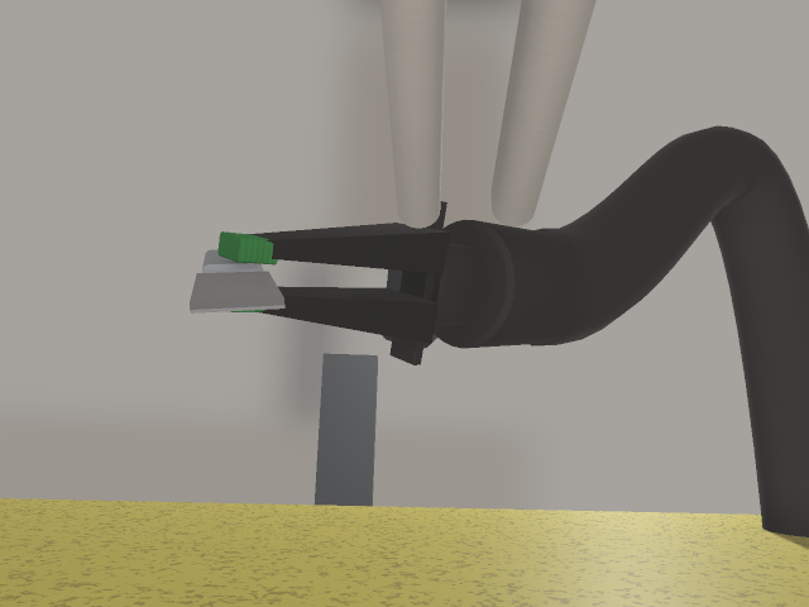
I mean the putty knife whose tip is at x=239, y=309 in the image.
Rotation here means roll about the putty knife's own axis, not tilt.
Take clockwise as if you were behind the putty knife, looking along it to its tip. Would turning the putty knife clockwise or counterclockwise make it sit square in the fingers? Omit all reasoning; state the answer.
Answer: counterclockwise
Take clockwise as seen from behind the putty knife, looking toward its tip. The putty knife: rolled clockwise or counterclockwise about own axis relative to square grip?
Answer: clockwise
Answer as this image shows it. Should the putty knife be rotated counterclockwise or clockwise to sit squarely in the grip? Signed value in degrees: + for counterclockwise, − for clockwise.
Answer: -8.9
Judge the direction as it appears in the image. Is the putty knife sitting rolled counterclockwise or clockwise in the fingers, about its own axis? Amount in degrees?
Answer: counterclockwise, 8.9°
